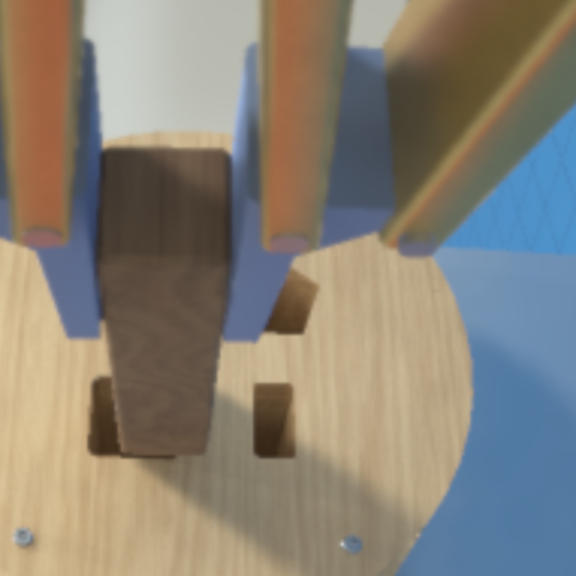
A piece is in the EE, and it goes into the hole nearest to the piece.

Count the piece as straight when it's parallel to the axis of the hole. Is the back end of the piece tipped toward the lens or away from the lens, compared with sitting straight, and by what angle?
Toward the lens, 9°

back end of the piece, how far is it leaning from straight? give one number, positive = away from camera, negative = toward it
-9°

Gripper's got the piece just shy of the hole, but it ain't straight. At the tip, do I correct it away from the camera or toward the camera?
Toward

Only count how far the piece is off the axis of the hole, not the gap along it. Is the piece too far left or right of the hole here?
right

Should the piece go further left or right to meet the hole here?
left
